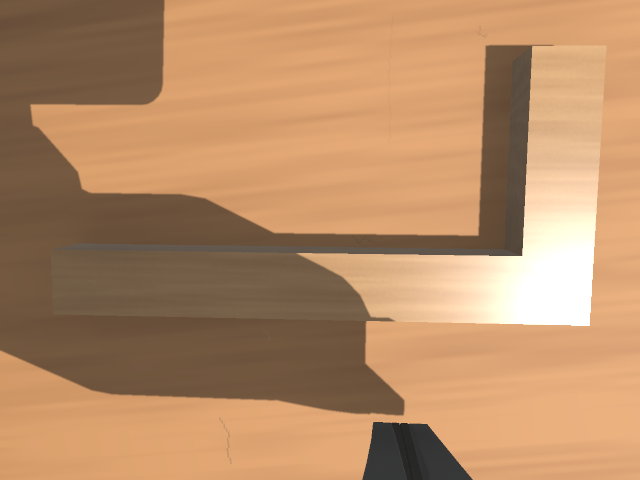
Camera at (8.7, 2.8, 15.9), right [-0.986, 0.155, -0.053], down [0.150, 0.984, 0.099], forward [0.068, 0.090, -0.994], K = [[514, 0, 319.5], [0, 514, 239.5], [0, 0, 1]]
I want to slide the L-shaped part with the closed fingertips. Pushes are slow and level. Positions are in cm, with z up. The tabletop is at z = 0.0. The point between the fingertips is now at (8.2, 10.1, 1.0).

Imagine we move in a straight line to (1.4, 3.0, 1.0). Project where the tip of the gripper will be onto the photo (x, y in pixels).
(607, 153)

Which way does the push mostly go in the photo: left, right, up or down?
up

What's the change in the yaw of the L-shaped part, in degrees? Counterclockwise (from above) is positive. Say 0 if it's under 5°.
25

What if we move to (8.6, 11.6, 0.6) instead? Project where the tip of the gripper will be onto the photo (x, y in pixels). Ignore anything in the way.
(394, 469)

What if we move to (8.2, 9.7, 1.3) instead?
(398, 421)

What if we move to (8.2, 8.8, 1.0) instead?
(396, 386)
